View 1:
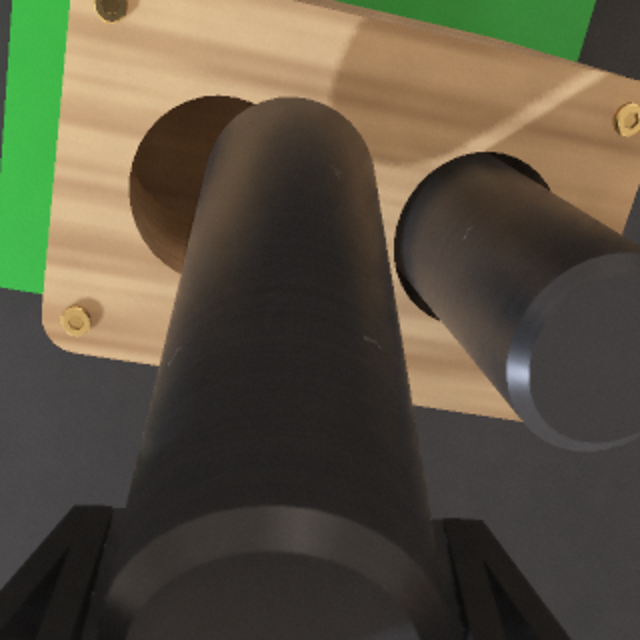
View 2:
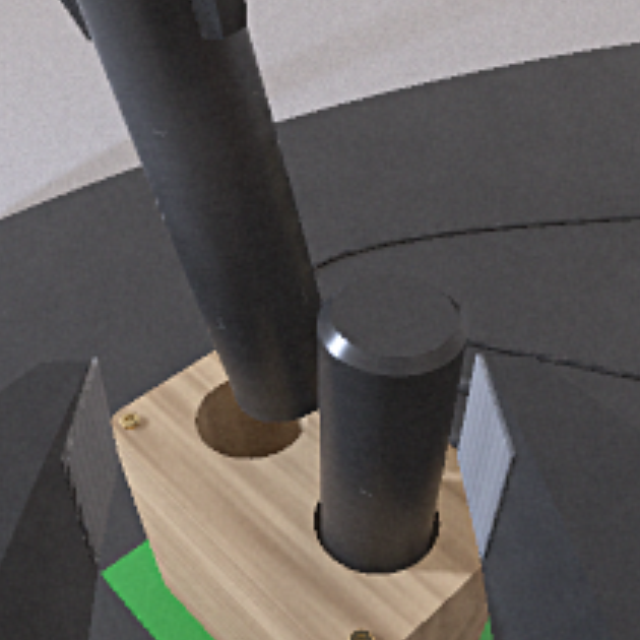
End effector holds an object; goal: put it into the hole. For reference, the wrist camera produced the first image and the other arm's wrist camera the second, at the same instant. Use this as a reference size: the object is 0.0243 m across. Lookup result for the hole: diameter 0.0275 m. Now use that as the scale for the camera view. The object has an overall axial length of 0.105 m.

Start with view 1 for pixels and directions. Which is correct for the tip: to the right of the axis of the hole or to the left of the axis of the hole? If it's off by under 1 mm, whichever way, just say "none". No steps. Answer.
right
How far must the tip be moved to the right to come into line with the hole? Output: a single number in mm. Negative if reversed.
-9.4
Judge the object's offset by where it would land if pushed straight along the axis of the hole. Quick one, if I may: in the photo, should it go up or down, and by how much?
Down, 3.4 mm
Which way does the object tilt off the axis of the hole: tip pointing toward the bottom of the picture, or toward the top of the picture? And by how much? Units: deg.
6° up
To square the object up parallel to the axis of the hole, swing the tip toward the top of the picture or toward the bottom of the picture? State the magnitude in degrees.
6° down
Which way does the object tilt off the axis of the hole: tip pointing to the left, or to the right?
right
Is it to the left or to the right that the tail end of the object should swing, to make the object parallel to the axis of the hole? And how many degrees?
8° right
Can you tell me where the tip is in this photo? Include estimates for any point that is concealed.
(290, 183)
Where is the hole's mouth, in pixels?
(219, 193)
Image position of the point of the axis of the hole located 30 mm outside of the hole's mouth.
(236, 240)
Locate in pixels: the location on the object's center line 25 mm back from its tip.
(288, 246)
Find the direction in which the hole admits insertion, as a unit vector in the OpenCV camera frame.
[-0.13, -0.52, 0.84]
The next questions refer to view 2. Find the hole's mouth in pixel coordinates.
(251, 415)
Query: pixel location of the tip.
(288, 387)
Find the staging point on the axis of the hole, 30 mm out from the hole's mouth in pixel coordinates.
(240, 322)
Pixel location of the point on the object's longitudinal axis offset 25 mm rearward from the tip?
(261, 305)
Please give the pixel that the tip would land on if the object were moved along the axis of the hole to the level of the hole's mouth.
(290, 422)
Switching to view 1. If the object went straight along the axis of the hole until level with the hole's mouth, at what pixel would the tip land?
(280, 168)
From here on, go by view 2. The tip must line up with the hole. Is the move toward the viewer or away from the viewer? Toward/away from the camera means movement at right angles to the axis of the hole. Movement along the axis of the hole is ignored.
away
